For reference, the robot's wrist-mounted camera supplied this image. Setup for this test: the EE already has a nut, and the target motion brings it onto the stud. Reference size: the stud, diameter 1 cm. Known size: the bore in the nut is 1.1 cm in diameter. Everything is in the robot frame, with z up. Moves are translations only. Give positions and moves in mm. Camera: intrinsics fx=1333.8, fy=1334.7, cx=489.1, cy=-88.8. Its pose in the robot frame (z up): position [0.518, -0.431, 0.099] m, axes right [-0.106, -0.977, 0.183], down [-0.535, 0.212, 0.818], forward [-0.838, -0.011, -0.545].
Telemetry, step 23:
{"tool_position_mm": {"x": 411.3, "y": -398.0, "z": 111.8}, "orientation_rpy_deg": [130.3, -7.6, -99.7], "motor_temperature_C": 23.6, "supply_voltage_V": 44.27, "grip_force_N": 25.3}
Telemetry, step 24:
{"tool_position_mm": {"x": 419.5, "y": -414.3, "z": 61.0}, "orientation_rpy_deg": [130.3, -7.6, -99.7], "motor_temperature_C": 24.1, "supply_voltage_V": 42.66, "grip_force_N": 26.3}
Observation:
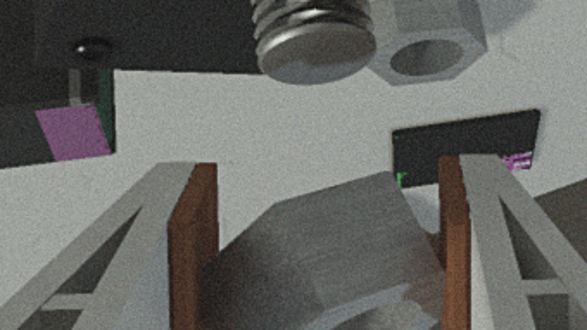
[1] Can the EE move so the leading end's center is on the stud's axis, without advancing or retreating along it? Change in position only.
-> {"x": -1.2, "y": -2.6, "z": 0.0}
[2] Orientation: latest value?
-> [130.3, -7.6, -99.7]
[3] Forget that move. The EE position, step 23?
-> {"x": 411.3, "y": -398.0, "z": 111.8}
